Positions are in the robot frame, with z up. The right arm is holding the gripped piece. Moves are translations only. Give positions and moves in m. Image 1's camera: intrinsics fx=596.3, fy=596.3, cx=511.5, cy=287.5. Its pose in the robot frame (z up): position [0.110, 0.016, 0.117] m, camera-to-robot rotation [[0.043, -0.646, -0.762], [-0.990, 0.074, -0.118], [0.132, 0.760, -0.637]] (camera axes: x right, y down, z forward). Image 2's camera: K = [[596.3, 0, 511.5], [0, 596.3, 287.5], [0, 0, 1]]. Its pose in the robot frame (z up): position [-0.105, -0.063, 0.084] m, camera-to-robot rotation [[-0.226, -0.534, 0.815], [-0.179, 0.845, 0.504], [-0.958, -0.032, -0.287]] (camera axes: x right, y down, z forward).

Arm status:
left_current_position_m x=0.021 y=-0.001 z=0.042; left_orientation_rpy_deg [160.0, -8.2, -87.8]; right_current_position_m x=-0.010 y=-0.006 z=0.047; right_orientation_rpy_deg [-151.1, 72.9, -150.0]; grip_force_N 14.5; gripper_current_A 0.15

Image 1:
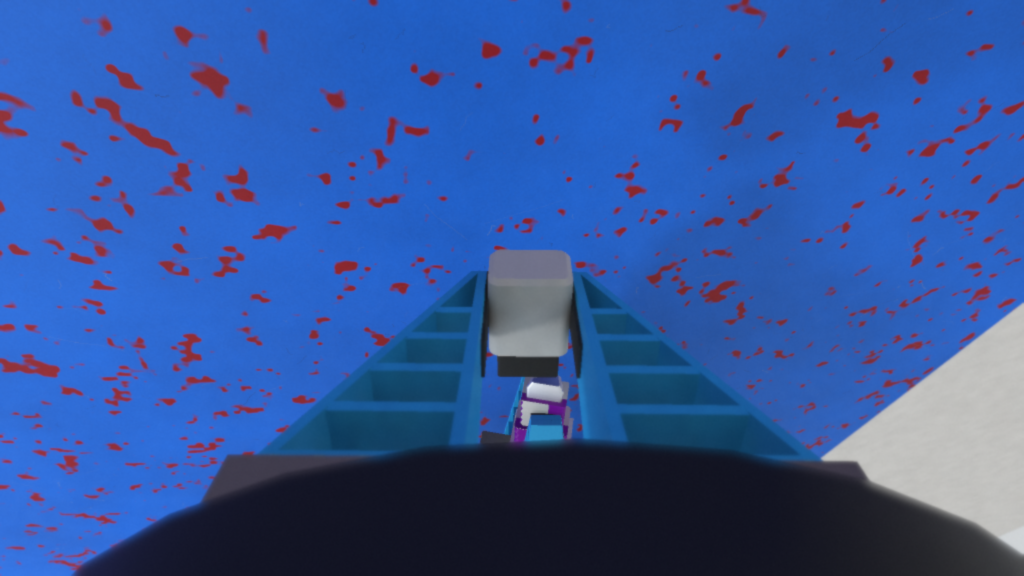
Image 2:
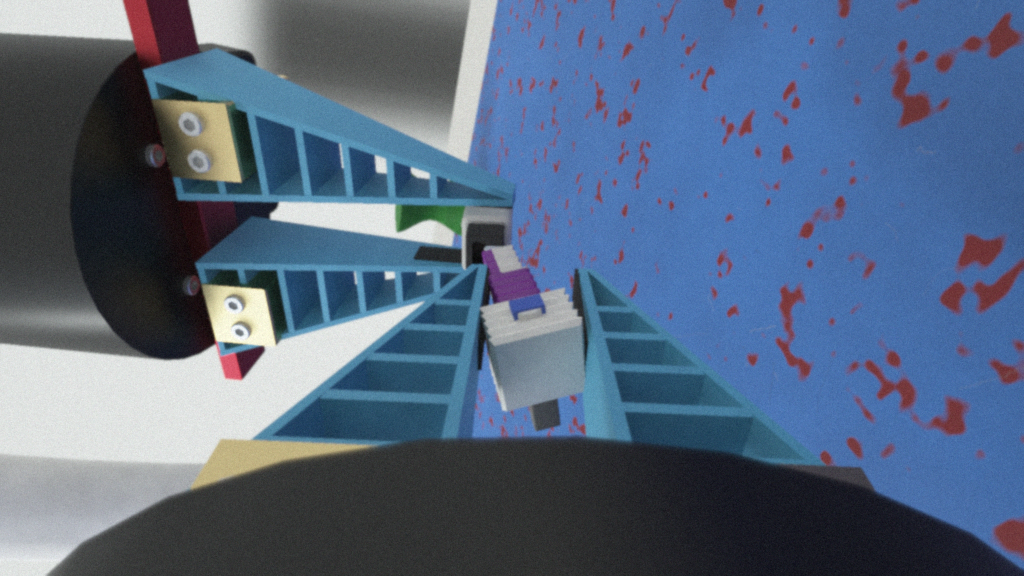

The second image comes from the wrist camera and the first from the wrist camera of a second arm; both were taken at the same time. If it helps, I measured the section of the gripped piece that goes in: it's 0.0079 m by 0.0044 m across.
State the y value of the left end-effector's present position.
-0.001 m
